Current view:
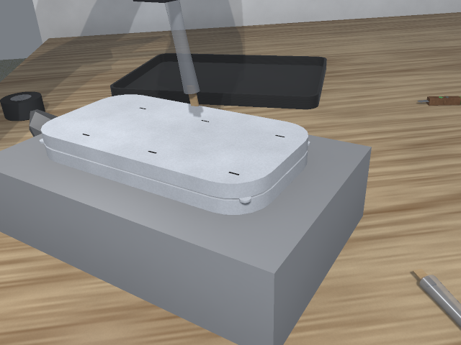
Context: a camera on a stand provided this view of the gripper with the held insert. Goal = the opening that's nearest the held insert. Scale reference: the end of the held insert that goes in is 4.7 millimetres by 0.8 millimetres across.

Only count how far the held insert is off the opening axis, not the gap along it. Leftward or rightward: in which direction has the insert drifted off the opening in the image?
Leftward

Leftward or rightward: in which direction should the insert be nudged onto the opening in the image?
Rightward

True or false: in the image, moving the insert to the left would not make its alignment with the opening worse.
False

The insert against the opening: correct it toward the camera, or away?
away

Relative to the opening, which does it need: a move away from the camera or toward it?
away

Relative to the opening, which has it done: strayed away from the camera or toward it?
toward

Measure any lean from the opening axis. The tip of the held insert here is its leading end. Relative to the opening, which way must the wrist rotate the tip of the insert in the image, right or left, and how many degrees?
Left, 7 degrees
